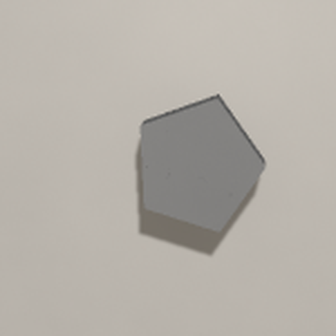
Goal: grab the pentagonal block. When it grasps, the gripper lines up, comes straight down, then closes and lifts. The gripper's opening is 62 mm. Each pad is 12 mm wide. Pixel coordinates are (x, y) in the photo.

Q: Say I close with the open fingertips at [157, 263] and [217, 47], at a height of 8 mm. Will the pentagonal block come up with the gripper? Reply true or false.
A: true
